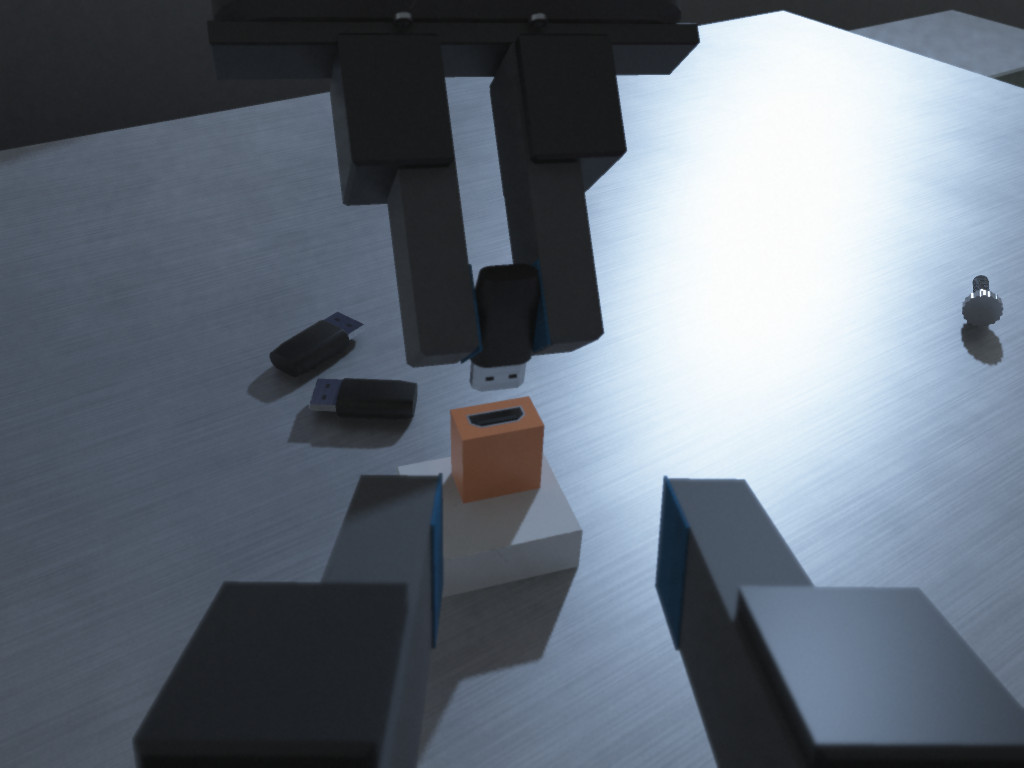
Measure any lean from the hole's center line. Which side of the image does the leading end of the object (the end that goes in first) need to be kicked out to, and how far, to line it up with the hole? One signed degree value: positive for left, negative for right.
-3°
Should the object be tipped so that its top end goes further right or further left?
left
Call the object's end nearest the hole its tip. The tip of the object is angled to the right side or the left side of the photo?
It is angled to the left side.
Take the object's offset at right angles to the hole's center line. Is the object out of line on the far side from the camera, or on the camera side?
On the camera side, 1.2 mm.
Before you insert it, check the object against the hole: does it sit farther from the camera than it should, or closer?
Closer
